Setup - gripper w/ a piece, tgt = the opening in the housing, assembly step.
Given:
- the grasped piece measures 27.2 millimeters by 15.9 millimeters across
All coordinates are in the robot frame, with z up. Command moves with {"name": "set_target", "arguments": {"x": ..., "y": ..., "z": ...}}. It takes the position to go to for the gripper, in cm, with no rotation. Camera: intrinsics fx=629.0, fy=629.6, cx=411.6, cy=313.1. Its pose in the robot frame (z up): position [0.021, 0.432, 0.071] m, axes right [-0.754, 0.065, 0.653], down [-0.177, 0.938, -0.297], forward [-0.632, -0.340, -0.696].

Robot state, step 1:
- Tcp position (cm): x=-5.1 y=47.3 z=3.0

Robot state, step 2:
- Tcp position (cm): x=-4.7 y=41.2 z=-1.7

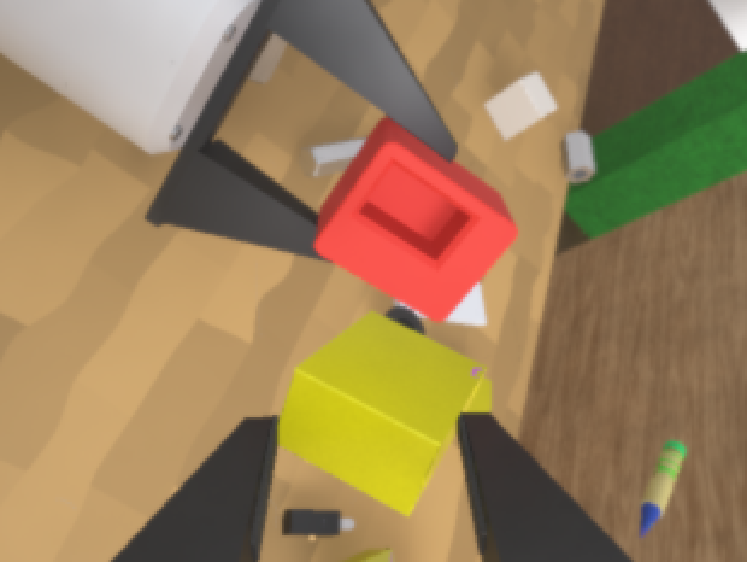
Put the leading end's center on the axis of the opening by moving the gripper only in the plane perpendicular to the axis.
{"name": "set_target", "arguments": {"x": -4.9, "y": 41.0, "z": -1.1}}

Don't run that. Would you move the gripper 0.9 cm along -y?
{"name": "set_target", "arguments": {"x": -4.7, "y": 40.3, "z": -1.7}}

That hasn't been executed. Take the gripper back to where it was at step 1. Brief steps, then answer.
Now at x=-4.7 y=41.2 z=-1.7
Move by x=-0.4 y=6.1 z=4.7
x: -4.7 - 0.4 = -5.1
y: 41.2 + 6.1 = 47.3
z: -1.7 + 4.7 = 3.0
Answer: {"name": "set_target", "arguments": {"x": -5.1, "y": 47.3, "z": 3.0}}
